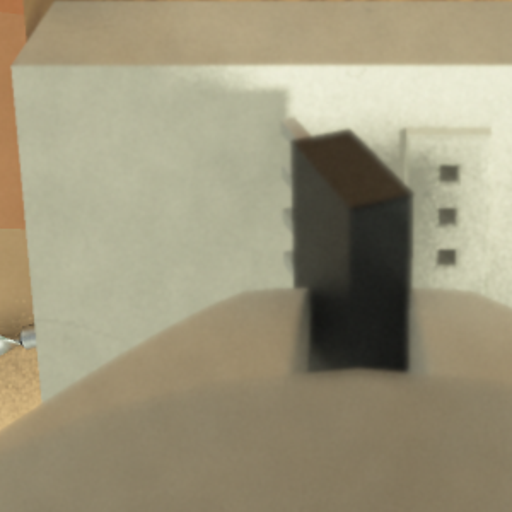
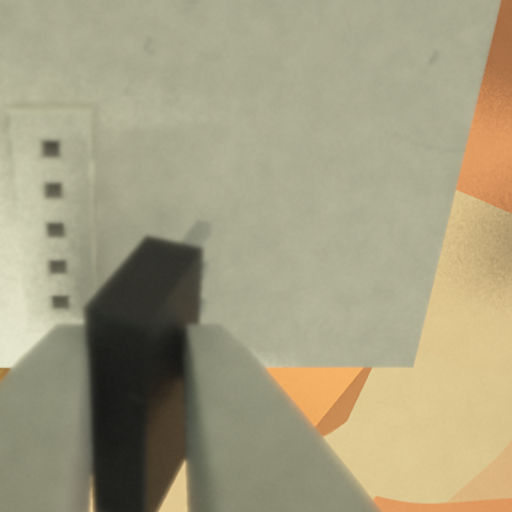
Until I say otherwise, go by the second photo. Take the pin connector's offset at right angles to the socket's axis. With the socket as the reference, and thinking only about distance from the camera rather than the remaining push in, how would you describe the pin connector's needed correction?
Closer to the camera
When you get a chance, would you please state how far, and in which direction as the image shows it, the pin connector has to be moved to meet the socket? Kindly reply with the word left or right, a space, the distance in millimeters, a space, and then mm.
left 17 mm
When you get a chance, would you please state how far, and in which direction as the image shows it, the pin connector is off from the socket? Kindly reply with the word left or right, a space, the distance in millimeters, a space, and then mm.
right 17 mm
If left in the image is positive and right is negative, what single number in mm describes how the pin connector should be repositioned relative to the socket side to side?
+17 mm
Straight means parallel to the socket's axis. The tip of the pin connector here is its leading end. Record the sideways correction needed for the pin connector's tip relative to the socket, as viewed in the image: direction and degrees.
Left, 23.8°
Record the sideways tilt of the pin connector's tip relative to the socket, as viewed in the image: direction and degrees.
Right, 23.8°
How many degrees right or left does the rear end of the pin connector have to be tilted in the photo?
23.8° right.
